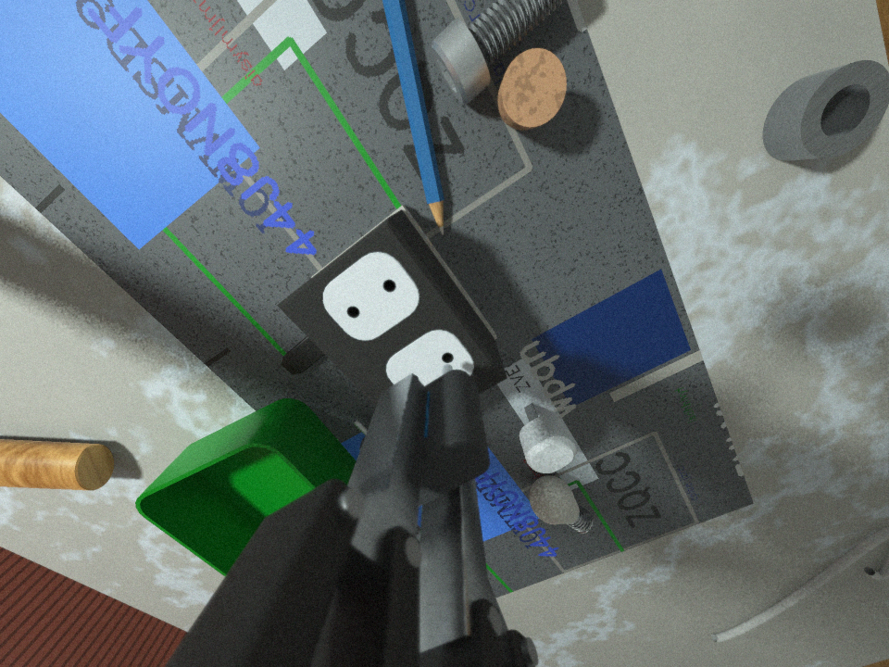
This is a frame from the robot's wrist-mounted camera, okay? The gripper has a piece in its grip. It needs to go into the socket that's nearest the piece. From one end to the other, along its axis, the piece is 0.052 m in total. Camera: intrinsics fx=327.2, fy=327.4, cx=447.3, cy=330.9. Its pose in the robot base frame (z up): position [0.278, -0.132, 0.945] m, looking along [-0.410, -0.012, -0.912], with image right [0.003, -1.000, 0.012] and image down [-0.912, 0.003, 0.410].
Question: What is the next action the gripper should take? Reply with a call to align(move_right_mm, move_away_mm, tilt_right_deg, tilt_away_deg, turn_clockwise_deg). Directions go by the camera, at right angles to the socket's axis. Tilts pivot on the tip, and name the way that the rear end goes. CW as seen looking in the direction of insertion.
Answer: align(0.1, -0.2, 0, 0, 0)
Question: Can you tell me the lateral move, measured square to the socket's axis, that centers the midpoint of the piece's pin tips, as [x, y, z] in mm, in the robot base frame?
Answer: [0.2, -0.1, 0.0]
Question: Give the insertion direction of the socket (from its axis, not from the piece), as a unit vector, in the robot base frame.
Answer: [0.00, 0.00, -1.00]
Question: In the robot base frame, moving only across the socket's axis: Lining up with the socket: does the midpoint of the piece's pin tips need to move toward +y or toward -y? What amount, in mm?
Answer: 0.1 mm -y
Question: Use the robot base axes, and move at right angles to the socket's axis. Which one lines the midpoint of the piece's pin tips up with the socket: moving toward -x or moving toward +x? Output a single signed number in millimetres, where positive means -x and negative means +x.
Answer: -0.2
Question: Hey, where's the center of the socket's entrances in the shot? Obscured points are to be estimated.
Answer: x=430, y=368
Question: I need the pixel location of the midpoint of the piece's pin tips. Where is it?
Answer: x=429, y=379
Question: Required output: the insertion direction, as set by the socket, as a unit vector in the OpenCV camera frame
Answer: [-0.01, -0.41, 0.91]
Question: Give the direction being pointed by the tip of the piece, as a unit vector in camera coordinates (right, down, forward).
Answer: [-0.01, -0.41, 0.91]
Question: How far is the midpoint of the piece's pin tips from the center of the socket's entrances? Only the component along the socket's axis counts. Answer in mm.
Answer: 8.4 mm
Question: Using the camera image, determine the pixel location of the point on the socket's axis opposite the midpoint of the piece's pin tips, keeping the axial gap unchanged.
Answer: x=429, y=379
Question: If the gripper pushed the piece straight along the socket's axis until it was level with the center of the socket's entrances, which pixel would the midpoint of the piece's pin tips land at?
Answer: x=429, y=369
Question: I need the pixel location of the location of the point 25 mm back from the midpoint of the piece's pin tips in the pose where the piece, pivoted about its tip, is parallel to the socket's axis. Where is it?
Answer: x=426, y=418
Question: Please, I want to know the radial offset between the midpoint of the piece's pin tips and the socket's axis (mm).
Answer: 0.2
